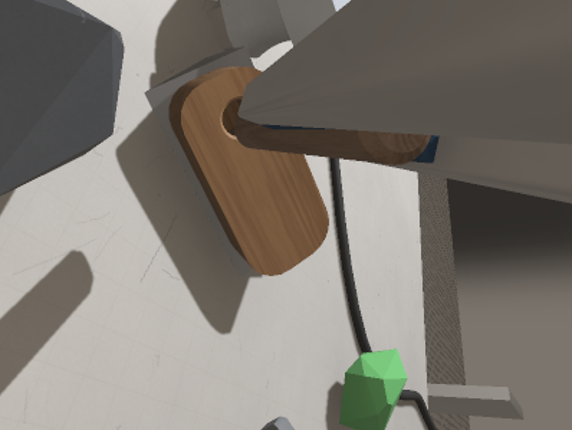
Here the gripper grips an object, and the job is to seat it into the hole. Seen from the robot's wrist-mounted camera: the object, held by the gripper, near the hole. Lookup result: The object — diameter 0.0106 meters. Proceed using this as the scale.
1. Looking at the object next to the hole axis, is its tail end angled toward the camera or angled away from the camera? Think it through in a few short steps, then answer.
If it were straight, the object would be seen about 22° from end-on
It's seen about 14° from end-on
Its tail end leans 22 - 14 = 8° toward the camera, so its leading end points away from the camera
Final answer: Toward
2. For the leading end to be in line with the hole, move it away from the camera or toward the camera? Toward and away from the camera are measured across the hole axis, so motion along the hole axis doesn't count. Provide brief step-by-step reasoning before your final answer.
Leading end at (252, 128), hole at (241, 118)
Gap along the axis ≈ 20.6 mm
Pushed straight in, it lands at (228, 121)
Its miss has a component of 12.0 px toward the camera
Scale that way ≈ 3.08 px/mm
Offset = 12.0 / 3.08 = 3.9 mm
Final answer: Away
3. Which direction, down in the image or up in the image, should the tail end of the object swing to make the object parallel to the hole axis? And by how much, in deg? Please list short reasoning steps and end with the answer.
Leading end at (252, 128)
10 mm back along its center line: (262, 128)
If it were straight, that would be at (267, 133)
The difference has a component of 3.7 px up in the image
At about 4.1 px/mm, that's 3.7 / 4.1 = 0.9 mm
Its tail end leans asin(0.9 / 10) = 5° that way, so its leading end points down in the image
Final answer: 5° down
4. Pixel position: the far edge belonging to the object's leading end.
(266, 132)
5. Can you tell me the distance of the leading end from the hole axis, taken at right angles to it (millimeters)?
4.3
